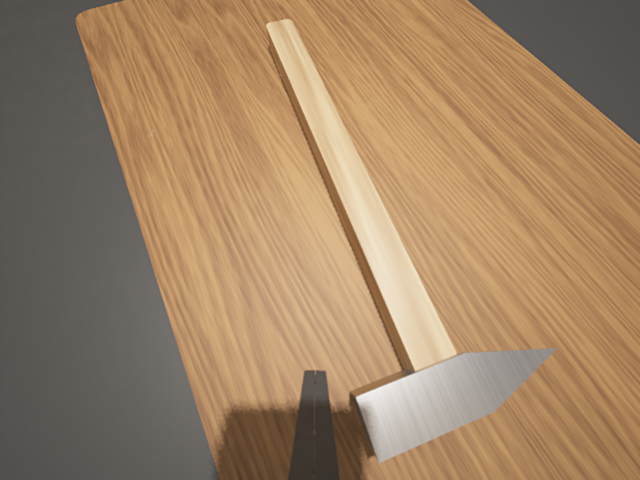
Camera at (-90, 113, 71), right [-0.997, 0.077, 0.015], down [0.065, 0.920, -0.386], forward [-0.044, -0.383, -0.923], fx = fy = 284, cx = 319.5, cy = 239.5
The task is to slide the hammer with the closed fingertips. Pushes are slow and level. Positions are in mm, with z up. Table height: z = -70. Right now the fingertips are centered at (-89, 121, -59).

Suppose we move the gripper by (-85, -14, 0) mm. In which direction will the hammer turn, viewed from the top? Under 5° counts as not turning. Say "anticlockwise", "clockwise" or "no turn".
anticlockwise

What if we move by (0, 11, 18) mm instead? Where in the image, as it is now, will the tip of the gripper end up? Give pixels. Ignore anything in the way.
(317, 420)

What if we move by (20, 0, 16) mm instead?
(258, 388)
